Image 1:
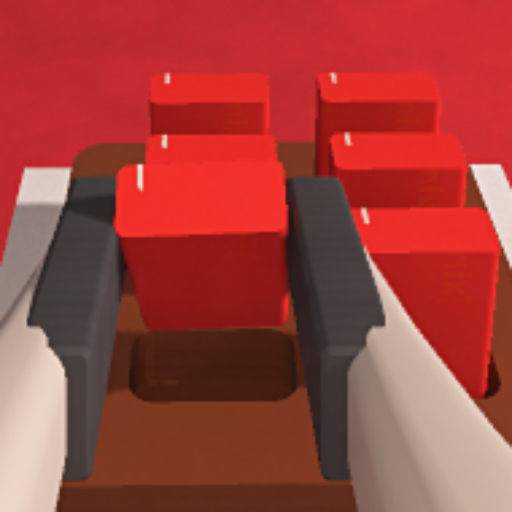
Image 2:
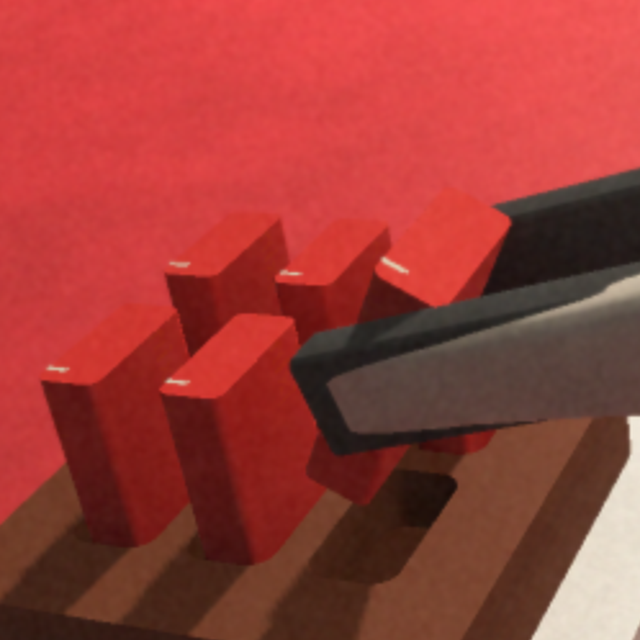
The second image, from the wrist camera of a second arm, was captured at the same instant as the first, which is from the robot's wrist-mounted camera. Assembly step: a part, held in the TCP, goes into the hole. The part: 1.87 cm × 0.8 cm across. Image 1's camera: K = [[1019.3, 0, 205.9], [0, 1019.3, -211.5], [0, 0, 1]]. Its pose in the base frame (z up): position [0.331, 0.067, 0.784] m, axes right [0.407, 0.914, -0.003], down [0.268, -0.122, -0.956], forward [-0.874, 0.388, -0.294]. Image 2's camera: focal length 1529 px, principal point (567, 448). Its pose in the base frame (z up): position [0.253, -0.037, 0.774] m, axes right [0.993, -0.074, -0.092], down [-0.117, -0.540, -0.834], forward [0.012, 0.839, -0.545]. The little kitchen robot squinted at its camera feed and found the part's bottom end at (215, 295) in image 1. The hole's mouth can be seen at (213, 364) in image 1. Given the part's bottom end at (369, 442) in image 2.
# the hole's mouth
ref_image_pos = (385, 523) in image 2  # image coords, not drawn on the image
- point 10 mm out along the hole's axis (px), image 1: (213, 304)
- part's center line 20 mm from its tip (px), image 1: (206, 234)
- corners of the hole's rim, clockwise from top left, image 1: (132, 330), (292, 328), (300, 400), (127, 402)
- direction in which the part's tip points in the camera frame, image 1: [0.06, 0.71, 0.71]
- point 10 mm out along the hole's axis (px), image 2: (371, 453)
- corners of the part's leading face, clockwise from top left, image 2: (374, 379), (433, 412), (364, 509), (300, 473)
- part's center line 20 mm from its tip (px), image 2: (417, 317)
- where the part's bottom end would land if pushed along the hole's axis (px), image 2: (385, 522)
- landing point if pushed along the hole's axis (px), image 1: (215, 363)
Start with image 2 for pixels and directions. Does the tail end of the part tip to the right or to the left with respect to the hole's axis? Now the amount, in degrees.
right, 22 degrees
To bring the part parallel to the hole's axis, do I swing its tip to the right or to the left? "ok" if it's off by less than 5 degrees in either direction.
right
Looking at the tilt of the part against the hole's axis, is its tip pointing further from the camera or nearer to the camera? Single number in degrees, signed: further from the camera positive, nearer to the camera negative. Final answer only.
18
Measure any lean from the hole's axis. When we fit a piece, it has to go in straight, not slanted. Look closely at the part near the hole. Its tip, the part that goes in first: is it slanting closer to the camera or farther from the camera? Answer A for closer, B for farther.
B
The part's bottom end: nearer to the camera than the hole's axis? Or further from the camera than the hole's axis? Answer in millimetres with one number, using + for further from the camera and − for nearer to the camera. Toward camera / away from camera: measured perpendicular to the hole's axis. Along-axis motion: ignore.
0.3
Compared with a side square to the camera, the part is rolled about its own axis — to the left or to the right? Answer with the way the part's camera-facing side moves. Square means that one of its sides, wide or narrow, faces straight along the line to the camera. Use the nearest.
left
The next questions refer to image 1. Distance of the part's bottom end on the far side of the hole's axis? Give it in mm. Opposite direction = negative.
0.1
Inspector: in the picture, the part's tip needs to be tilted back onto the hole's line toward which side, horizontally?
Left
